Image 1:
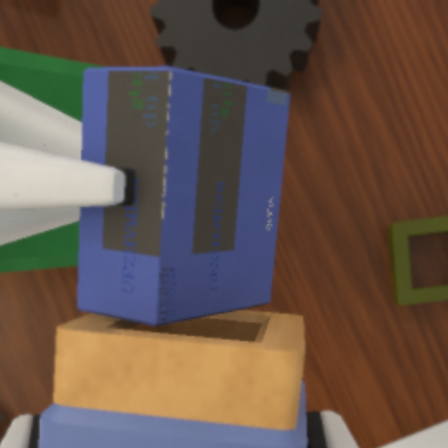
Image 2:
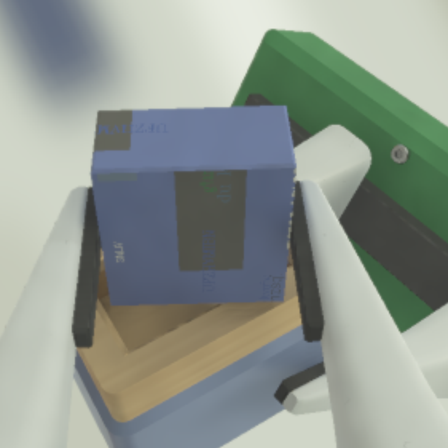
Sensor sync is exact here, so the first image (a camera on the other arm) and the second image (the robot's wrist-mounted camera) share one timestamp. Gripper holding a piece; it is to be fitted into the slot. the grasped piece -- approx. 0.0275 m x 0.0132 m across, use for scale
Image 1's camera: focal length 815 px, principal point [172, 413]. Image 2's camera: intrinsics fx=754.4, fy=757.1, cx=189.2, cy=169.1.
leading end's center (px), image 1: [179, 307]
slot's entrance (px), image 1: [198, 320]
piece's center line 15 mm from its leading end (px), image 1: [186, 197]
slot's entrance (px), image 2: [187, 267]
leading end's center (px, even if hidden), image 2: [196, 272]
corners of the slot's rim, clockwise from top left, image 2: [85, 274], [239, 199], [292, 260], [127, 347]
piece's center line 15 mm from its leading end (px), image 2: [194, 209]
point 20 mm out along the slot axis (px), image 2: [175, 185]
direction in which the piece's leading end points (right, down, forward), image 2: [0.02, 0.73, 0.68]
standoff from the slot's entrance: 1.6 mm
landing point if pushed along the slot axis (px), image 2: [197, 278]
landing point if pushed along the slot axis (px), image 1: [178, 319]
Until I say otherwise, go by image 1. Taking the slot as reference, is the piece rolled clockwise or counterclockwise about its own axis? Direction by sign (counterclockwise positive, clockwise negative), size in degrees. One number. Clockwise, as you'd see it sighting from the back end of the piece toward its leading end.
-28
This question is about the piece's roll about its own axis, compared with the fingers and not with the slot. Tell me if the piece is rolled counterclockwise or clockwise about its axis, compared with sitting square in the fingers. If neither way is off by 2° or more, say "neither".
neither
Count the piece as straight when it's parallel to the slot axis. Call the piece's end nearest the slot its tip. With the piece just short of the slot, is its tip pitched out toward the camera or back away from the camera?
Back away from the camera
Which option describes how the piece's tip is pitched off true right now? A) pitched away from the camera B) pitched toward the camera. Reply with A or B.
A
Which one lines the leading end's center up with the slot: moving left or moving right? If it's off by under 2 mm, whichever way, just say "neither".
right
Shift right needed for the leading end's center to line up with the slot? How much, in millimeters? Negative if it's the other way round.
2.9
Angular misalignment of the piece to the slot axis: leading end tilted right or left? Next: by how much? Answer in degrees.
1° right
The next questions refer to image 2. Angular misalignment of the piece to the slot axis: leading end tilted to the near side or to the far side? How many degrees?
1° to the near side
